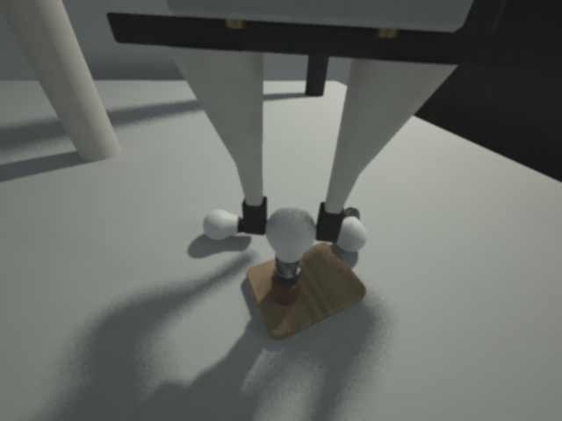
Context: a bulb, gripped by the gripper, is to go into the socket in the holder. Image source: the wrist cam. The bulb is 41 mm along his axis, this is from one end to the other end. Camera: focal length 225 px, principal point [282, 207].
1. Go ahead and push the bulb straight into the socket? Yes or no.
Yes. It's lined up and straight, so slide it straight in.

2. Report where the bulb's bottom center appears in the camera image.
[287, 268]

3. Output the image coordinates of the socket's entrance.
[286, 275]

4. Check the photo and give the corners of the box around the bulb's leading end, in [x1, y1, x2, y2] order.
[275, 258, 299, 278]

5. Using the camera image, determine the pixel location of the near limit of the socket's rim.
[285, 287]

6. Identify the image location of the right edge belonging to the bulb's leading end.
[299, 269]

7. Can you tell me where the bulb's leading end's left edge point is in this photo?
[275, 266]

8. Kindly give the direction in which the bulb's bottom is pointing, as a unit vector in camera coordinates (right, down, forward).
[-0.05, 0.78, 0.63]

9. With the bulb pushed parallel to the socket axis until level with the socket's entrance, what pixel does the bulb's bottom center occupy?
[286, 275]
